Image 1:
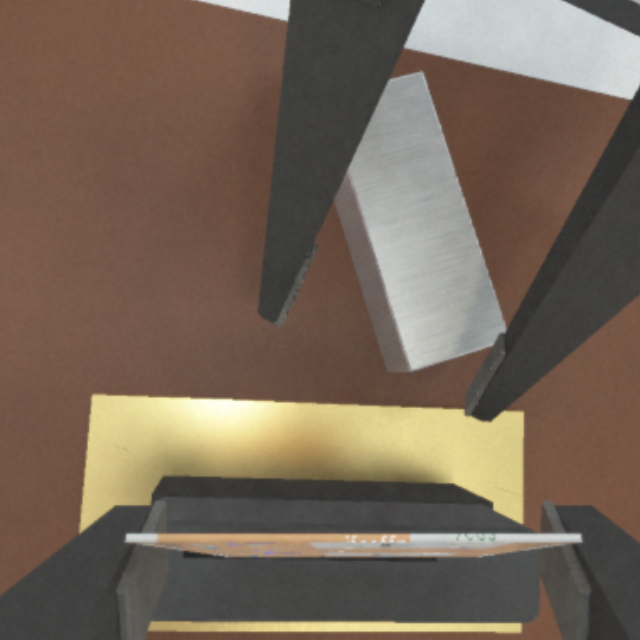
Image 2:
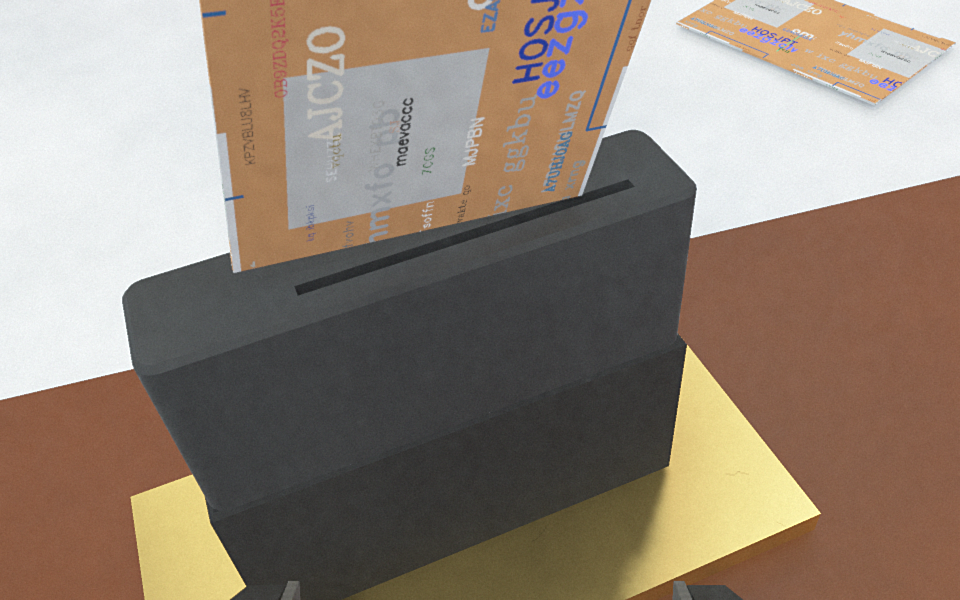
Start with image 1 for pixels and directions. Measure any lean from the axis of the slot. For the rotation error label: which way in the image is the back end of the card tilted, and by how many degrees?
Left, 8°
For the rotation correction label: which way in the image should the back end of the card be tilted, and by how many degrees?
Right, 8°
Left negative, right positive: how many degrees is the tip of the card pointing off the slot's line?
8°
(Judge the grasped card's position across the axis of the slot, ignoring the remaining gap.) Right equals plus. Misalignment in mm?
8.2 mm
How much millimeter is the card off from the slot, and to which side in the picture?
8.2 mm to the right
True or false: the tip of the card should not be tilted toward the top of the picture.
False
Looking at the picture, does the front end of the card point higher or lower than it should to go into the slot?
lower
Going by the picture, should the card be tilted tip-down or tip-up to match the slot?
tip-up
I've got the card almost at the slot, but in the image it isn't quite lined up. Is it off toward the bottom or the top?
top
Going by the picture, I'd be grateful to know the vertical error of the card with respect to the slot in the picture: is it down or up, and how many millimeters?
Up, 0.9 mm
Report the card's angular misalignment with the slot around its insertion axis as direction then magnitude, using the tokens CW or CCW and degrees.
CCW 2
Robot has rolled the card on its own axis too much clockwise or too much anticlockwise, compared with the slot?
anticlockwise
